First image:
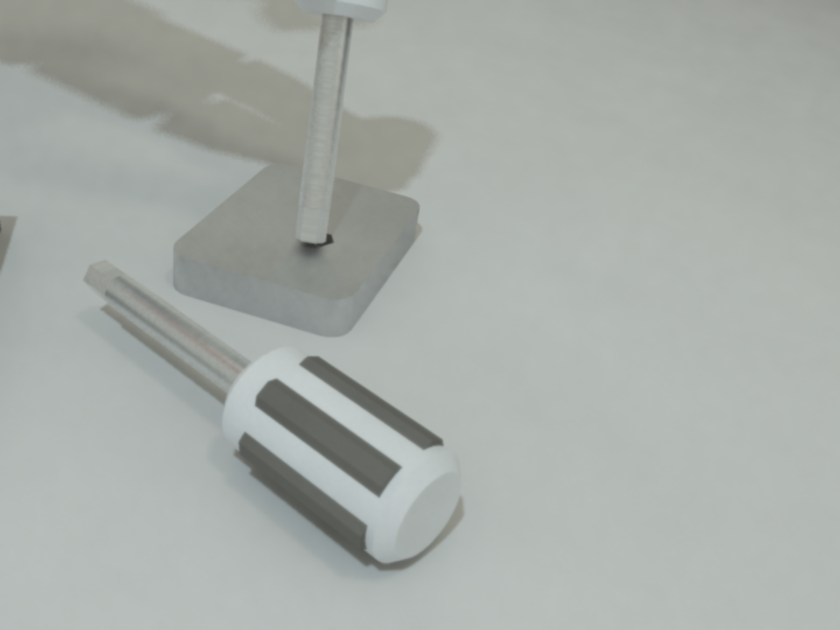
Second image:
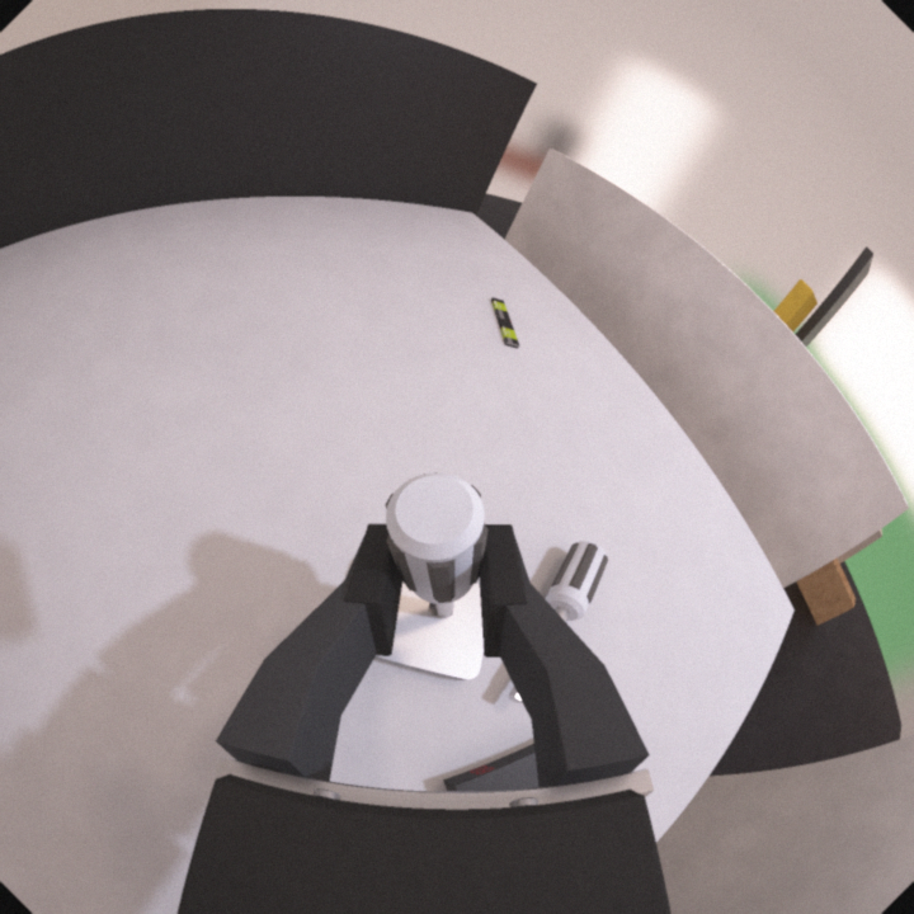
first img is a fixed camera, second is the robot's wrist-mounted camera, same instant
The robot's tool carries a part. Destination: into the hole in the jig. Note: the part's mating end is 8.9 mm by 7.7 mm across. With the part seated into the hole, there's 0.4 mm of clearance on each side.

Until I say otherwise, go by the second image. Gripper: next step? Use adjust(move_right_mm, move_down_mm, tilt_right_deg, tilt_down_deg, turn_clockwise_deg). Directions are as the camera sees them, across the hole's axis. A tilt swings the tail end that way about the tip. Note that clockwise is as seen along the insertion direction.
adjust(-4.6, -1.6, 20, -1, 11)
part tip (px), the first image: (310, 240)
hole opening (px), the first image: (318, 238)
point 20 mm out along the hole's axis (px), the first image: (324, 176)
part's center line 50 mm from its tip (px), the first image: (332, 63)
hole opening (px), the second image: (436, 607)
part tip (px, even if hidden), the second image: (445, 610)
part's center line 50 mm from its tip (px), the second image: (442, 582)
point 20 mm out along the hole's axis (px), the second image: (448, 597)
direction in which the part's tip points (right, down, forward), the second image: [0.00, 0.59, 0.81]
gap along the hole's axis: 0.13 cm
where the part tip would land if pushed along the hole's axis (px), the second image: (444, 611)
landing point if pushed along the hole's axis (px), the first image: (309, 244)
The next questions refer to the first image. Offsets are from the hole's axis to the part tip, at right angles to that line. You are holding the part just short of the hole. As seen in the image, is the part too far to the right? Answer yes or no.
No
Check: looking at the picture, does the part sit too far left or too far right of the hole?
Too far left
